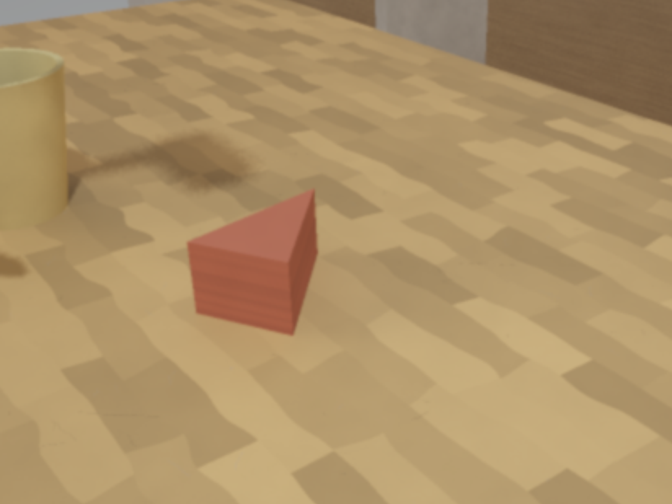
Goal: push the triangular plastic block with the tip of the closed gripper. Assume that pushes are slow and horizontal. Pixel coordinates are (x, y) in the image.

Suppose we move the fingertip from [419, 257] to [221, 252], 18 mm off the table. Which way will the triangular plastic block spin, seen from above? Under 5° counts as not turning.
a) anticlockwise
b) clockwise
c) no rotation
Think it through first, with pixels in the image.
In the image, it goes mostly left.
The center of mass is at [268, 264].
The push's line passes above the center of mass.
Pushing left, above the center of mass, turns it counterclockwise.
Answer: a
